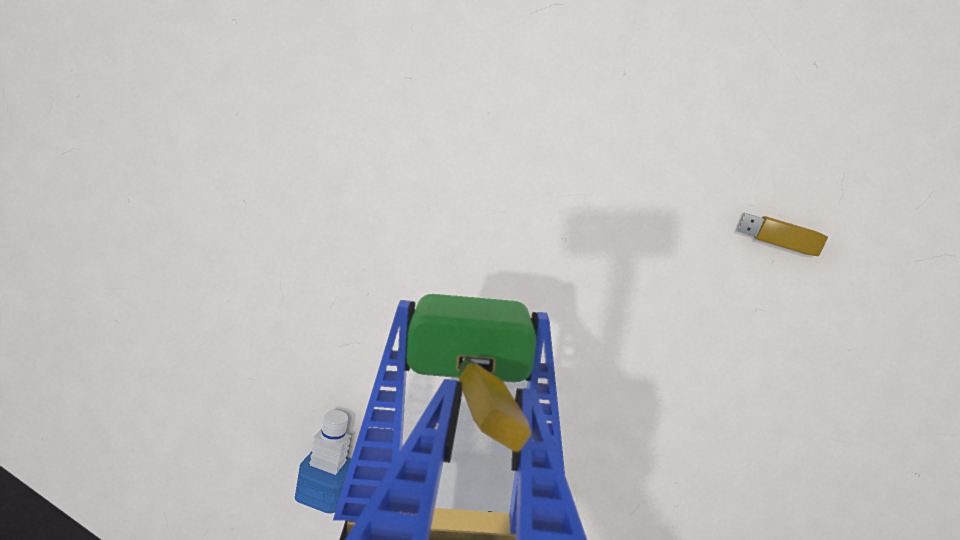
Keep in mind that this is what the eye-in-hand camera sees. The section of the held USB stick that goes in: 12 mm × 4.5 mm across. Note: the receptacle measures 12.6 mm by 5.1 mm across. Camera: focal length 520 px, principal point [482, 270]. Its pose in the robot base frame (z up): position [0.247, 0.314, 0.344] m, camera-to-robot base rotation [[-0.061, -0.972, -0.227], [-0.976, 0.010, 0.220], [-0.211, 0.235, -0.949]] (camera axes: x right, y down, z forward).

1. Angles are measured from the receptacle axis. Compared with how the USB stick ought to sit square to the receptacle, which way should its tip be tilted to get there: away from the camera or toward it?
Toward it

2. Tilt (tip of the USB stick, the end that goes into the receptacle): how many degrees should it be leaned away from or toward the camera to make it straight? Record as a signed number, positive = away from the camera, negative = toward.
-7°

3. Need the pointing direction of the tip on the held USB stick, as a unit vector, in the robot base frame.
[-0.08, 0.38, -0.92]

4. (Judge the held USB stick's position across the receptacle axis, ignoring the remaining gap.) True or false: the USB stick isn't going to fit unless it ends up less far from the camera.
True

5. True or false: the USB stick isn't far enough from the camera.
False

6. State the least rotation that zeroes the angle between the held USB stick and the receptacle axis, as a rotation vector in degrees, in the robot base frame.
[-10, -6, -1]

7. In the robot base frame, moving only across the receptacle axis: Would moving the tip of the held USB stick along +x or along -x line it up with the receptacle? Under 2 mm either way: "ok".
ok

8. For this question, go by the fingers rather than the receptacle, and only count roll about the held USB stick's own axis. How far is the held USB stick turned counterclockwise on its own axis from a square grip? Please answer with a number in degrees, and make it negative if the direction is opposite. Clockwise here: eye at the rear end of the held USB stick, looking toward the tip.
-29

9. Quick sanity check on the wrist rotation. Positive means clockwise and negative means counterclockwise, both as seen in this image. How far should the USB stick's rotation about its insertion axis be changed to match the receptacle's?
-30°

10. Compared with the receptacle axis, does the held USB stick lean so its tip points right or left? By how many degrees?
Left, 9°

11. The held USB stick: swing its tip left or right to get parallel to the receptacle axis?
Right

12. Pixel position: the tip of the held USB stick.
[475, 370]

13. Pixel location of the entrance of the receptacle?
[475, 364]

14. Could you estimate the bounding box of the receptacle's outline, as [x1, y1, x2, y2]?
[457, 356, 494, 372]

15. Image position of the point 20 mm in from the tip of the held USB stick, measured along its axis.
[485, 390]

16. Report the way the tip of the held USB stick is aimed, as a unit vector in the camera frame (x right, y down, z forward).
[-0.17, -0.14, 0.98]

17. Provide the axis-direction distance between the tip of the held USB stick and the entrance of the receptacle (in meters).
0.0018 m
